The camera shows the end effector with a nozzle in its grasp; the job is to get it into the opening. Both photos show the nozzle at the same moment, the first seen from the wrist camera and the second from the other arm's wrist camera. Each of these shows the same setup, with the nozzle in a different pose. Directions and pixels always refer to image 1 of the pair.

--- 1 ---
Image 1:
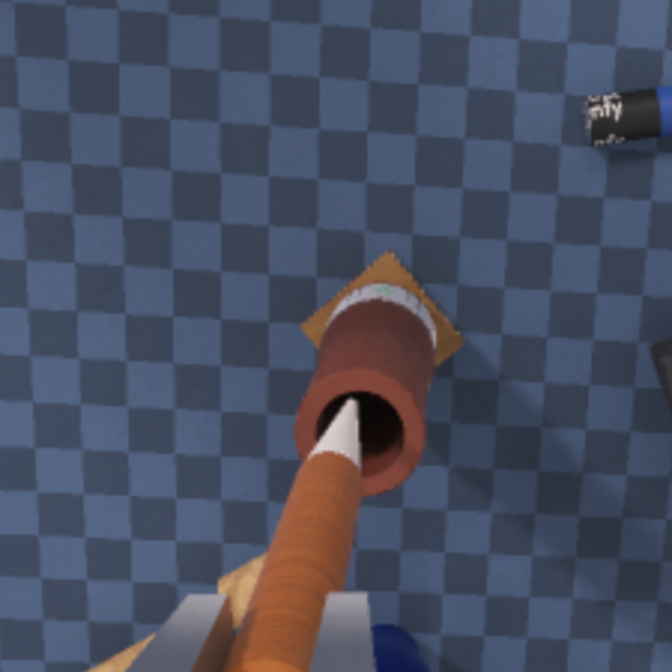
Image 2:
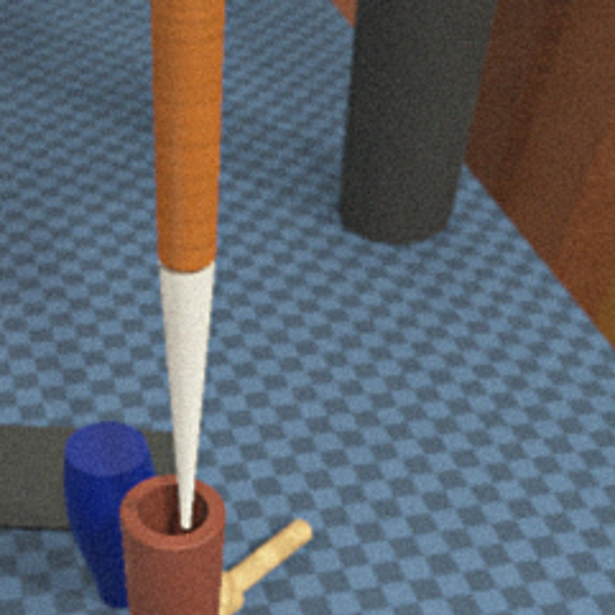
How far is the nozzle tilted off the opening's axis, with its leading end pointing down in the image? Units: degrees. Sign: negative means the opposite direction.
0

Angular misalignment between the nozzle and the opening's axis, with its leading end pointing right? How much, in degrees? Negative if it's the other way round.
0
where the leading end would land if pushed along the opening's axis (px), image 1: (351, 404)
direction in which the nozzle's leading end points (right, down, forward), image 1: [-0.07, -0.31, 0.95]

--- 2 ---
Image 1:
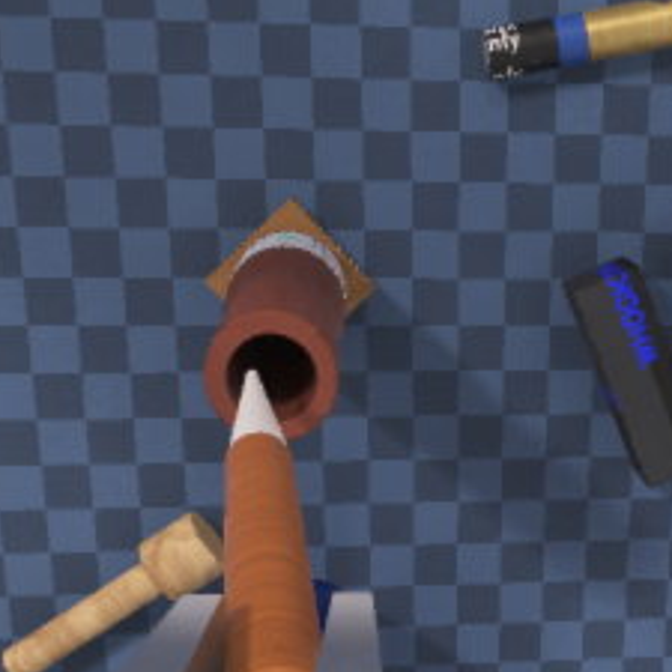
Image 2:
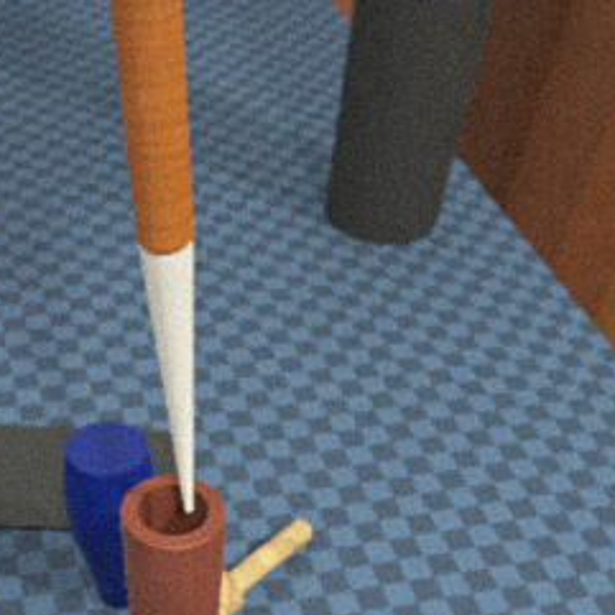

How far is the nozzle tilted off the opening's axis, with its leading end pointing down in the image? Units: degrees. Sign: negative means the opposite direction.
-1

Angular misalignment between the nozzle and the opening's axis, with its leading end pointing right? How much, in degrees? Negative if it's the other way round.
-4
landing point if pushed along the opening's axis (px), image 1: (252, 374)
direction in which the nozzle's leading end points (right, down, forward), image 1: [-0.20, -0.35, 0.92]

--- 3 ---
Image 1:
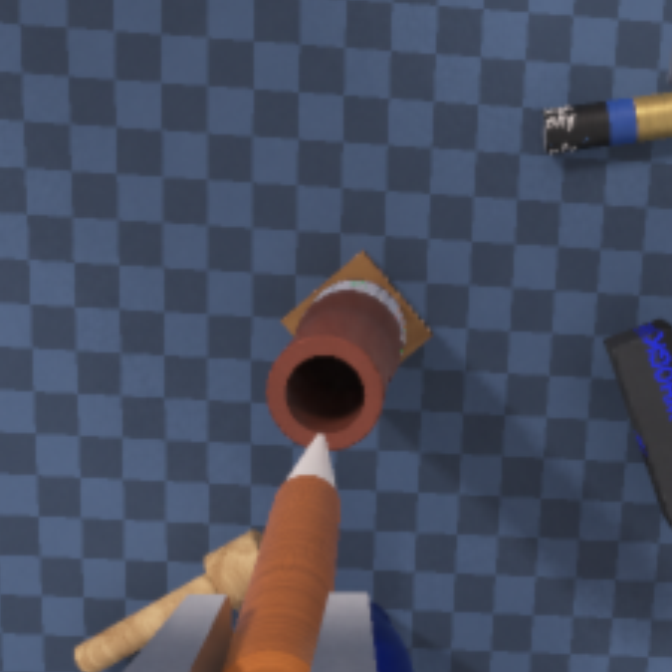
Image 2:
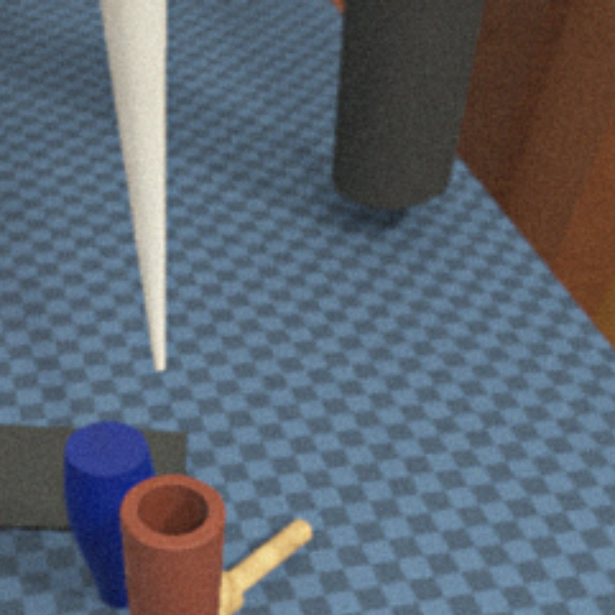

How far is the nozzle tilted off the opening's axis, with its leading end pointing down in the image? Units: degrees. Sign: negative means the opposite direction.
1

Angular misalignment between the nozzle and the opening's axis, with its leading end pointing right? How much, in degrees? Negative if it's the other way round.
-3
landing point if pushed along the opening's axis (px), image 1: (333, 408)
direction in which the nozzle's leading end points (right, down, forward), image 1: [-0.11, -0.26, 0.96]

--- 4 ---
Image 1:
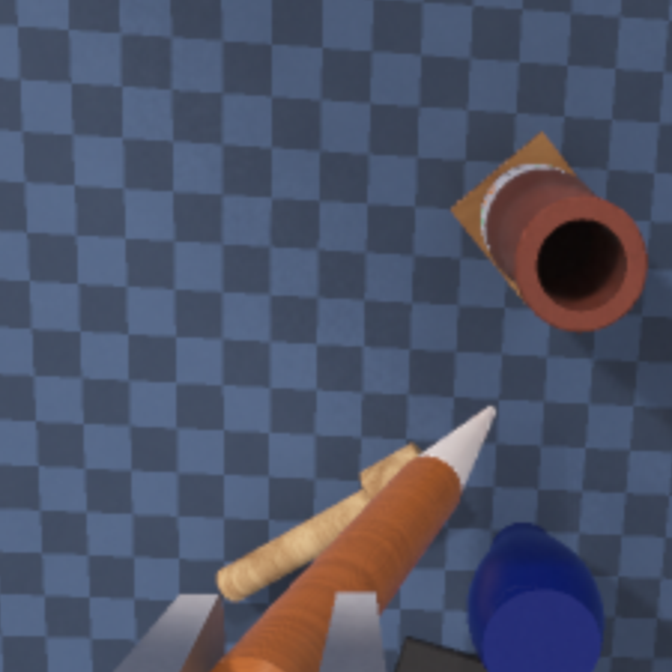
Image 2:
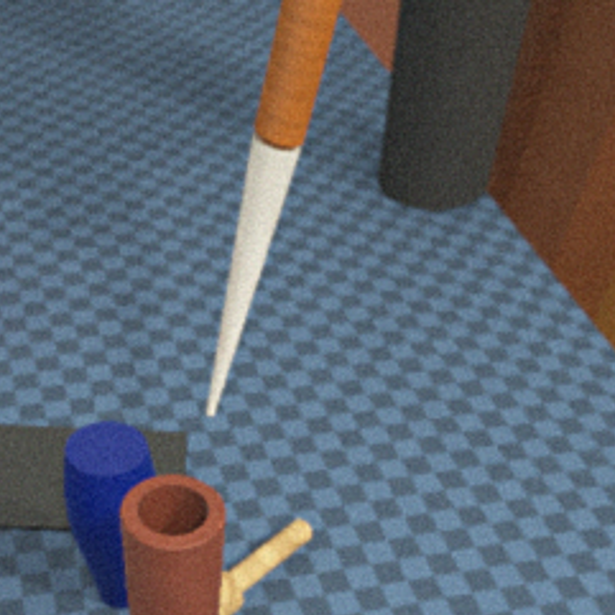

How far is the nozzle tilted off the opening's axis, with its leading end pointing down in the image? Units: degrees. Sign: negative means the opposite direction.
1

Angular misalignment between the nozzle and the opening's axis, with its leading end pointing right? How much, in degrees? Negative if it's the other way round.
11
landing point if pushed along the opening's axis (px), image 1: (490, 407)
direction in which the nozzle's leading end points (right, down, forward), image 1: [0.13, -0.30, 0.95]

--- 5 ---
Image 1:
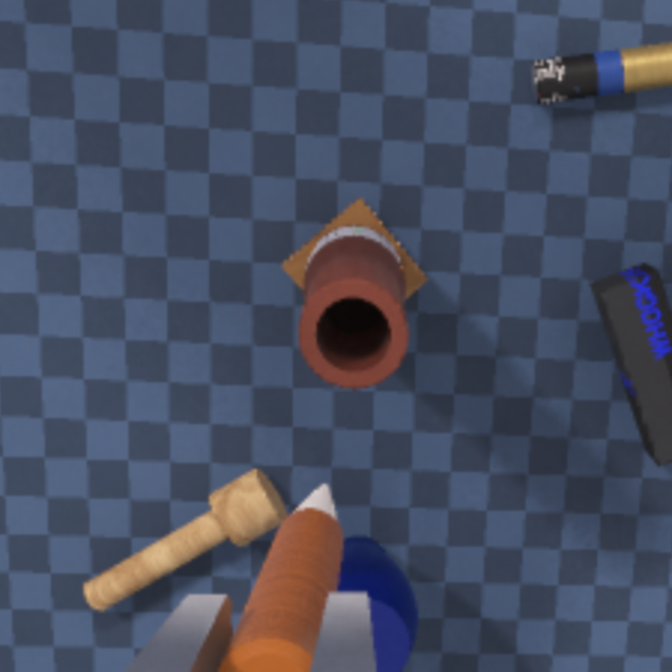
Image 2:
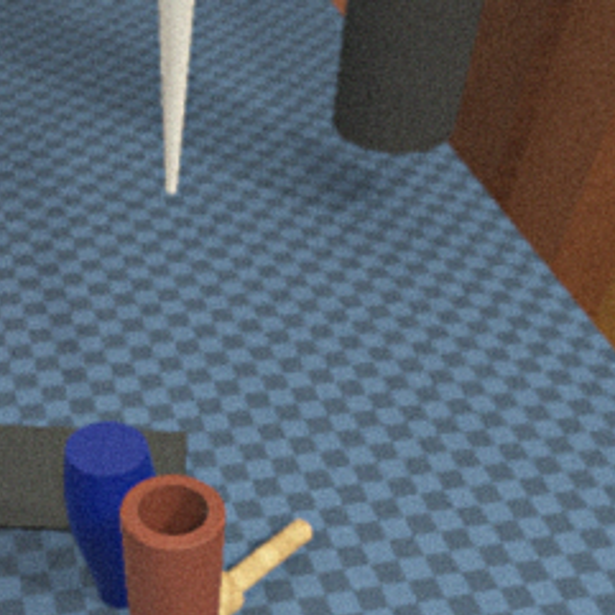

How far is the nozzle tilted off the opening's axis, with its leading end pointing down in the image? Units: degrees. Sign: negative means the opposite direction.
8

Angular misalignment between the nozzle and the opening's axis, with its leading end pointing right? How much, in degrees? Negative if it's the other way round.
0
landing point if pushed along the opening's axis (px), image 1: (330, 424)
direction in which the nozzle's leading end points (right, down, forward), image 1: [-0.11, -0.18, 0.98]
